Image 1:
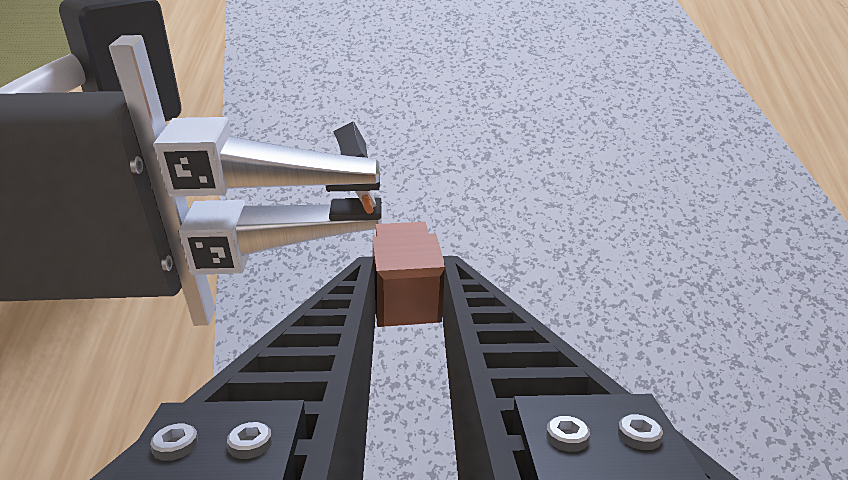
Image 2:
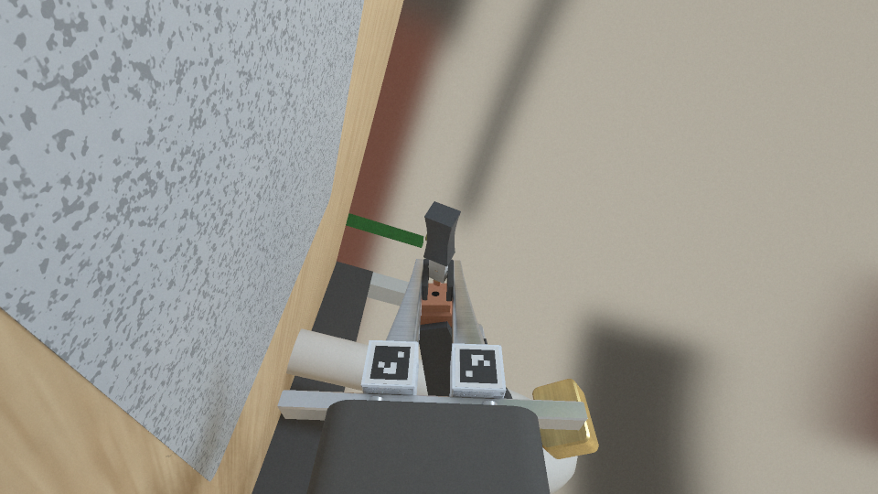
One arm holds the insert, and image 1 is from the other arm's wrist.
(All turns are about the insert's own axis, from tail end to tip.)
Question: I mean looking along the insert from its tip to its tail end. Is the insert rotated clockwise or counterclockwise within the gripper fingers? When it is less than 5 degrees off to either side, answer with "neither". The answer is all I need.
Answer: counterclockwise
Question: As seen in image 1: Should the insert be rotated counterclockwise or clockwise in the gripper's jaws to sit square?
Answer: clockwise
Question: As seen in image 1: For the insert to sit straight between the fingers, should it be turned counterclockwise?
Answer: no
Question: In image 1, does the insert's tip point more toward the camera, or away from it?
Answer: toward
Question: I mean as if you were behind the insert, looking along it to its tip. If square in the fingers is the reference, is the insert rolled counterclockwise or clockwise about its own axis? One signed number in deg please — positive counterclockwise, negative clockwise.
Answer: -23
